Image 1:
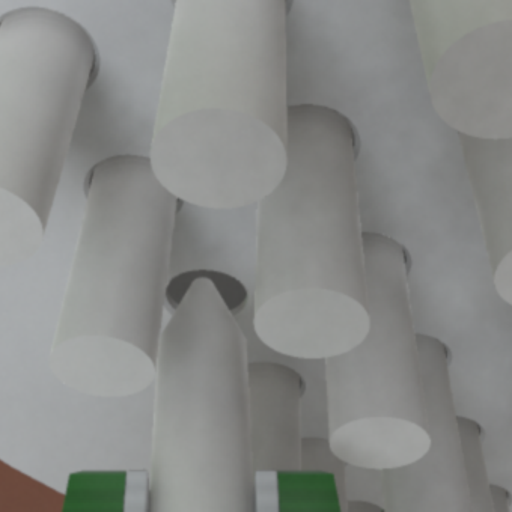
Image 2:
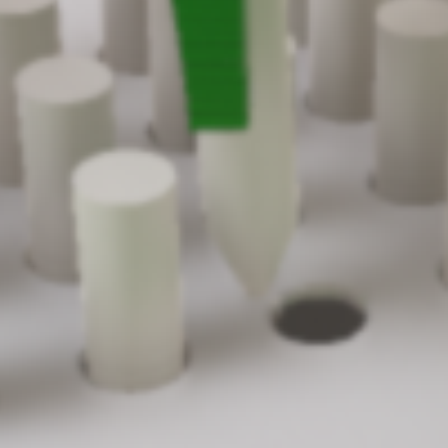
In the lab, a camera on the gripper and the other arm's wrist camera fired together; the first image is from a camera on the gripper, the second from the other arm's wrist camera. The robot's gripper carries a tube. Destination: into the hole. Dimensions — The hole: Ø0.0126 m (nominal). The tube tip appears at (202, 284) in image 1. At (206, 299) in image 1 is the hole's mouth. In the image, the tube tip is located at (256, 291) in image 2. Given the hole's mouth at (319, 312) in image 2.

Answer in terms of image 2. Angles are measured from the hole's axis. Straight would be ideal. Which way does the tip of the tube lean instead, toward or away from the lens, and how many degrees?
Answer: Toward the lens, 4°
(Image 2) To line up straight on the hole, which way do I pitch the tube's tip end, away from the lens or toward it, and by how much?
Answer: Away from the lens, 4°
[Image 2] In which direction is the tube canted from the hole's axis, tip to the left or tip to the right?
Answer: Right
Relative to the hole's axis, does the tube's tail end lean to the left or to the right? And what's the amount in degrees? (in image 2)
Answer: Left, 3 deg
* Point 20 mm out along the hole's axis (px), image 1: (196, 419)
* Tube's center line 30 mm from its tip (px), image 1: (201, 483)
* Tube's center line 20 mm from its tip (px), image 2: (246, 158)
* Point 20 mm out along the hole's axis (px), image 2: (319, 187)
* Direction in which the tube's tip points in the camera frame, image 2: [-0.04, 0.87, 0.49]
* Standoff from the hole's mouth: 3.6 mm
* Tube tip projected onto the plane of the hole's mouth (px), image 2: (257, 313)
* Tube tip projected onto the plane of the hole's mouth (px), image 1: (204, 265)
